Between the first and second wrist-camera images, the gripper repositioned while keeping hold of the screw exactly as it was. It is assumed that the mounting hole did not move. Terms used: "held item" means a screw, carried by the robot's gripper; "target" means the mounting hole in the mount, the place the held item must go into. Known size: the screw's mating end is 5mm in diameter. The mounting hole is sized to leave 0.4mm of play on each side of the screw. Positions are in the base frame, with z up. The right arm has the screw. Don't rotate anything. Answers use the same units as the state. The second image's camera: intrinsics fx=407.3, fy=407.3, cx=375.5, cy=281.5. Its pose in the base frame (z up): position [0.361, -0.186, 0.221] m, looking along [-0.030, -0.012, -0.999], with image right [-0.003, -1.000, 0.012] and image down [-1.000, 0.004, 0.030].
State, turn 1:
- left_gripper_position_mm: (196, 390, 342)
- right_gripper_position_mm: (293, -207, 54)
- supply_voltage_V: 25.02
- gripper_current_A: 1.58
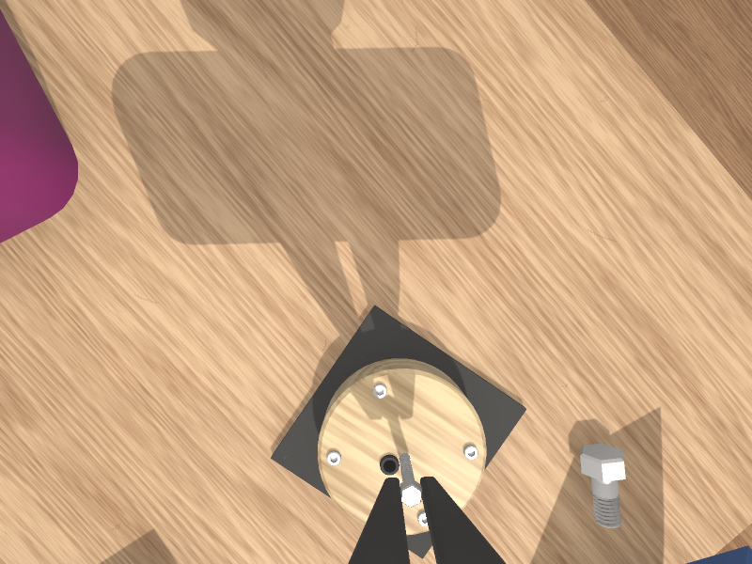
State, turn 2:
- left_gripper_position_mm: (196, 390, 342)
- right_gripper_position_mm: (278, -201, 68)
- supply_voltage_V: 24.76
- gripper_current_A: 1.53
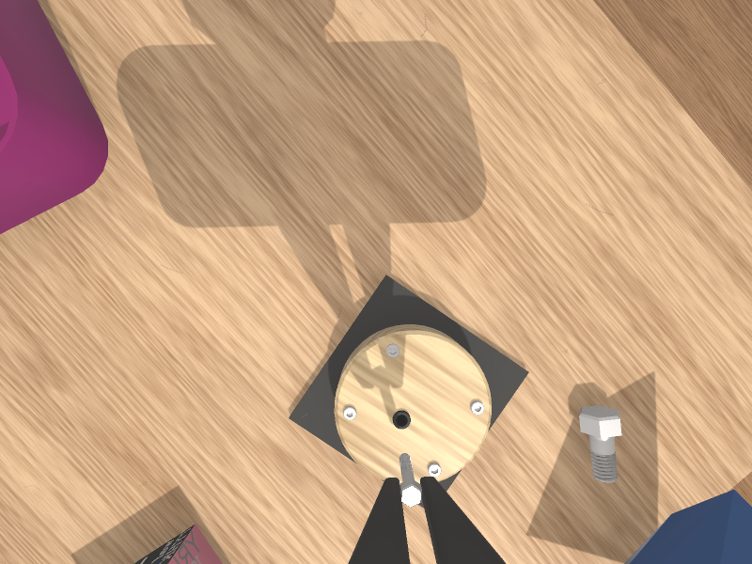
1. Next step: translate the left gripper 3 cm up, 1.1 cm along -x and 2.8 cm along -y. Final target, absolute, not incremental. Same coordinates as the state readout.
(185, 362, 372)

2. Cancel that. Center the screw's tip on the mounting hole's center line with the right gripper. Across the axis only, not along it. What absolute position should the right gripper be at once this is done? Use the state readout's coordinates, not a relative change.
(290, -201, 68)

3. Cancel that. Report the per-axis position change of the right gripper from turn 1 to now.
(-15, 6, 14)
